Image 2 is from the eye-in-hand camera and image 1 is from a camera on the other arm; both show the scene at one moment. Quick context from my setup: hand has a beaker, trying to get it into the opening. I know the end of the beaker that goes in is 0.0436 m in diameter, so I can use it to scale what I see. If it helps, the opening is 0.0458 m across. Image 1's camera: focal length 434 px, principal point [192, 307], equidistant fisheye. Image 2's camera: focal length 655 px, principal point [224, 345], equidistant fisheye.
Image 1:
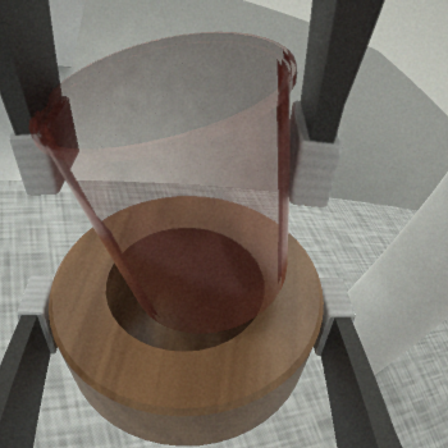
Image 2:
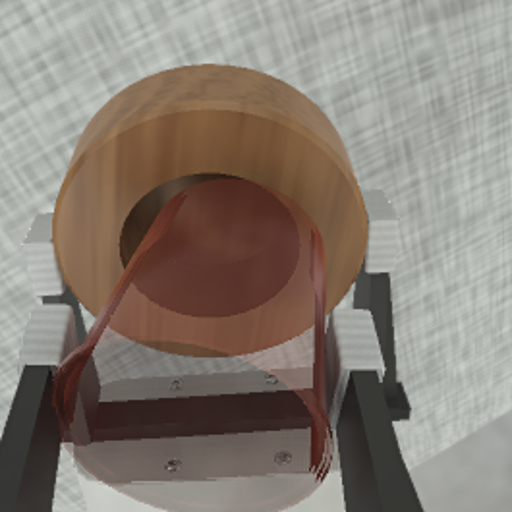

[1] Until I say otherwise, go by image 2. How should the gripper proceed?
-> Tilt the beaker's rear end 11° to the right, pivoting on its leading end. Shift the beaker 7 mm to the left and 2 mm away from the viewer. Then push it straight in.
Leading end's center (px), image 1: [209, 268]
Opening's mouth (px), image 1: [184, 282]
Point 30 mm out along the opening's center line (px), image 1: [182, 201]
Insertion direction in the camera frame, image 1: [0.01, 0.59, 0.81]
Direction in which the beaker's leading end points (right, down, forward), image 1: [0.20, 0.59, 0.78]
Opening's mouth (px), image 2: [209, 251]
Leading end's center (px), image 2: [237, 255]
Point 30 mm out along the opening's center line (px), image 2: [209, 333]
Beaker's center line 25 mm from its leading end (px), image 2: [218, 323]
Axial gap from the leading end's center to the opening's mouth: 4 mm
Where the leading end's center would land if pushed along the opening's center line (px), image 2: [236, 245]
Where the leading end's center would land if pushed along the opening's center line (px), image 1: [208, 278]

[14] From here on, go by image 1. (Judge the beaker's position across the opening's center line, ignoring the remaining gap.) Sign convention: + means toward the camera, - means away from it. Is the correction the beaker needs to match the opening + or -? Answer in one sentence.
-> The correction is +.

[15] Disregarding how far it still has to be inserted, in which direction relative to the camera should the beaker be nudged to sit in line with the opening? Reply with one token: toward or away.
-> toward
